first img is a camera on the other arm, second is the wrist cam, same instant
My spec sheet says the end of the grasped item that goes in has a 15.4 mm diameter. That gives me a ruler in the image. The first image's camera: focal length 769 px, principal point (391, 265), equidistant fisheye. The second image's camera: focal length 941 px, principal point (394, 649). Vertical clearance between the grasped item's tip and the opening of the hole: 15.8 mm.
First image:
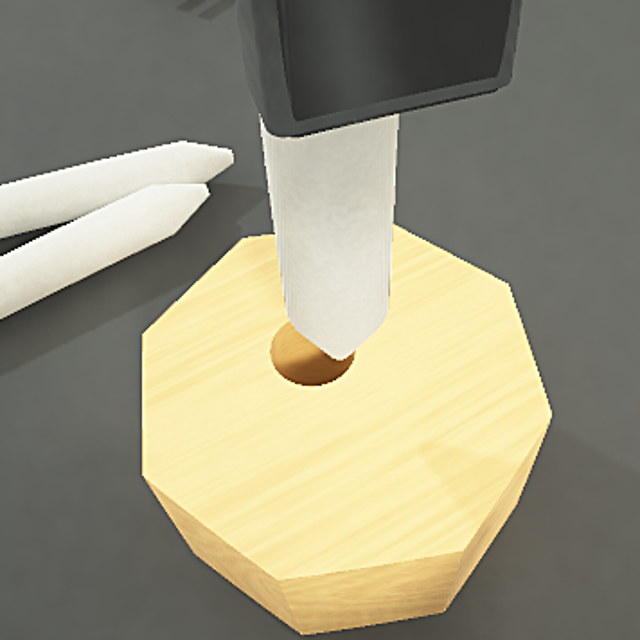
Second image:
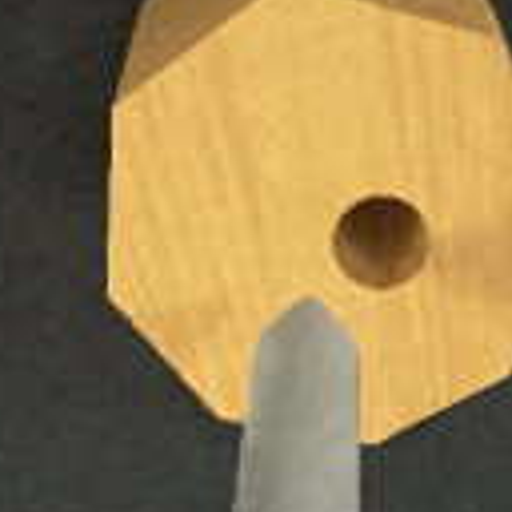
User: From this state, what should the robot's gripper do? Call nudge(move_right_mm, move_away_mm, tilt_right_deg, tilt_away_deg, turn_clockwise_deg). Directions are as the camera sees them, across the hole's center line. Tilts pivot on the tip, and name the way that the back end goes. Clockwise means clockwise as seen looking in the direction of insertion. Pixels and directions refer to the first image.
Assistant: nudge(-4.6, 11.0, -1, 2, 0)
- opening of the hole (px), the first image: (312, 349)
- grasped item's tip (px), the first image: (339, 349)
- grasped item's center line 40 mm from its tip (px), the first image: (331, 177)
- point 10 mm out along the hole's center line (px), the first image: (308, 318)
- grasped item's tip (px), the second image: (310, 306)
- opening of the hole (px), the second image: (381, 244)
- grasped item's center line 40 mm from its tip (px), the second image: (299, 481)
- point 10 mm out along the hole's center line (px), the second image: (384, 276)
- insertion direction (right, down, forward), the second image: [-0.06, -0.78, 0.62]
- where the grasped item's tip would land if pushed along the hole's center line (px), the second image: (309, 253)
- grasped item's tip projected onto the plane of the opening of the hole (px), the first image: (343, 397)
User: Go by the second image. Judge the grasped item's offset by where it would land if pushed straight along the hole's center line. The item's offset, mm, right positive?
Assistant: -11.9 mm
